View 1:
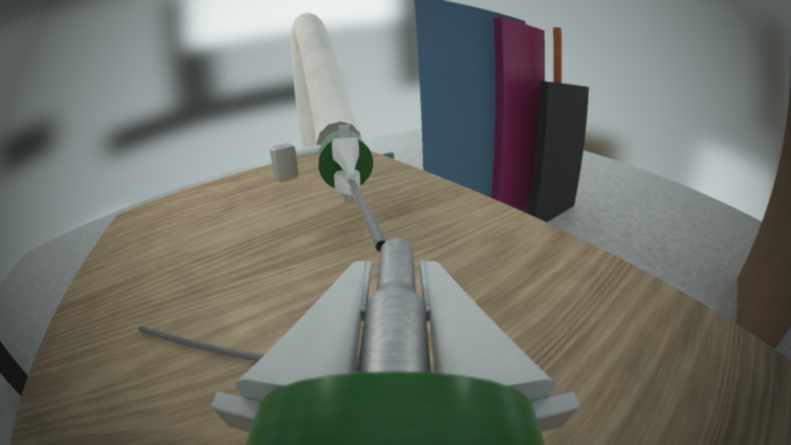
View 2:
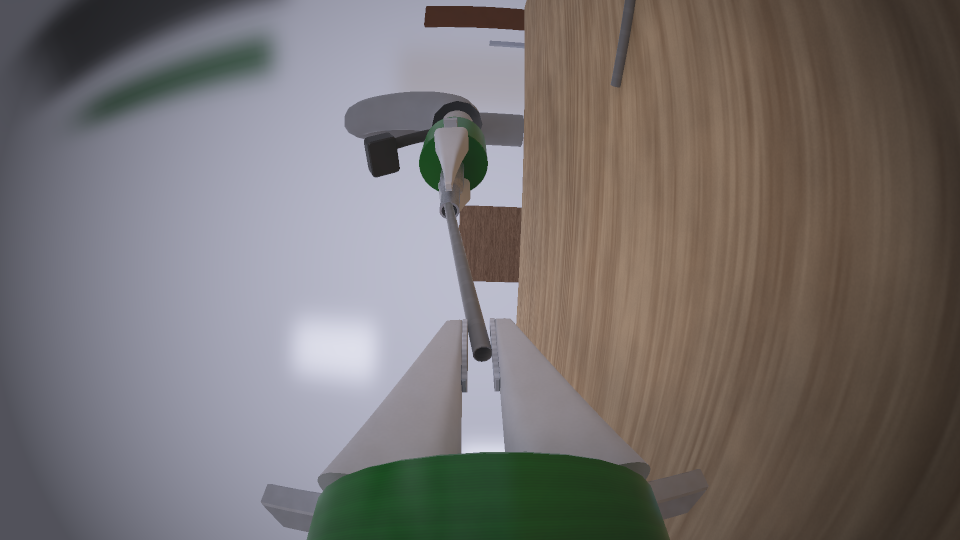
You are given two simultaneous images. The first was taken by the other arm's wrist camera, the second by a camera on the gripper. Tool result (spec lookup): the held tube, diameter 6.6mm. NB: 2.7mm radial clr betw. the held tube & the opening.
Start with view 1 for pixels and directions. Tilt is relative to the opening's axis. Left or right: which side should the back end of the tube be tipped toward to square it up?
Right
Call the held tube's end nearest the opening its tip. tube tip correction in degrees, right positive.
-14
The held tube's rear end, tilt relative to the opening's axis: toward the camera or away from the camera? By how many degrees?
away, 8°
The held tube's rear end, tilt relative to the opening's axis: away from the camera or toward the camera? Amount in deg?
away, 8°
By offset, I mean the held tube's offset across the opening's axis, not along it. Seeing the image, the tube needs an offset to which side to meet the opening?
The right
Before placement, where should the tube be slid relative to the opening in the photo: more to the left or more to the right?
It should be slid more to the right.
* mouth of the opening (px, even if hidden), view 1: [397, 252]
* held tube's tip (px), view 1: [381, 246]
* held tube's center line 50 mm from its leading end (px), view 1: [367, 215]
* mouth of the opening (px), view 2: [449, 210]
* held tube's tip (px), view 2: [448, 206]
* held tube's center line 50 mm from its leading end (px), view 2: [453, 228]
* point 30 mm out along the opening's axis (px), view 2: [447, 233]
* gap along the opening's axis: 5.7 mm
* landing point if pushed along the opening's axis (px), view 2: [448, 202]
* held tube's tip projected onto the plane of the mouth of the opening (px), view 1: [380, 252]
